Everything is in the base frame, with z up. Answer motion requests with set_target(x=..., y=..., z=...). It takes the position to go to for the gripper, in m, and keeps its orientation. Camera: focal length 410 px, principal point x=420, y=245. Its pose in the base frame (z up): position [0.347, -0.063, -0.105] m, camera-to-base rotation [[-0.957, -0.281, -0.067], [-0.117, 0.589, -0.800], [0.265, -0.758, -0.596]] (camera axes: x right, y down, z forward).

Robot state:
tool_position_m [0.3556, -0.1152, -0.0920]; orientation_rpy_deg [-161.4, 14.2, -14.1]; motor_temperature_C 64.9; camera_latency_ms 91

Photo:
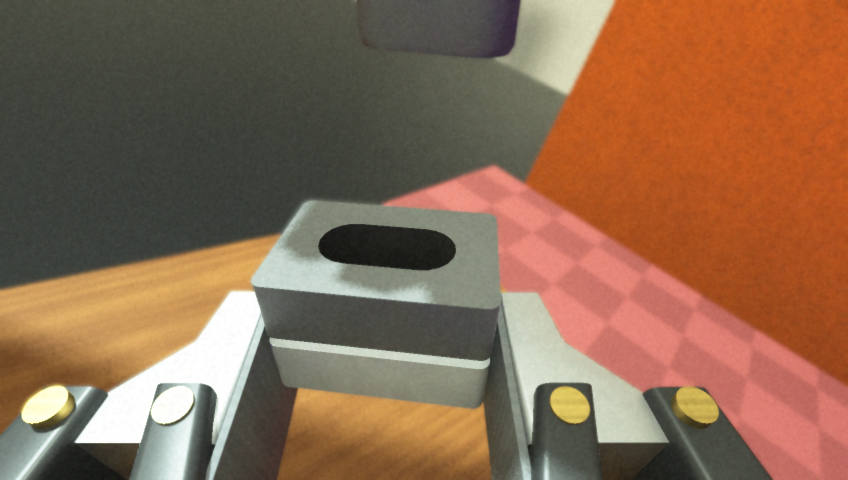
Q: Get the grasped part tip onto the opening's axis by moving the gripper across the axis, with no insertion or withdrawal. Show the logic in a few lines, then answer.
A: Now at [0.3556, -0.1152, -0.0920]
Move by [0.0057, 0.0039, -0.0015]
x: 0.3556 + 0.0057 = 0.3613
y: -0.1152 + 0.0039 = -0.1113
z: -0.0920 - 0.0015 = -0.0935
=> set_target(x=0.3613, y=-0.1113, z=-0.0935)
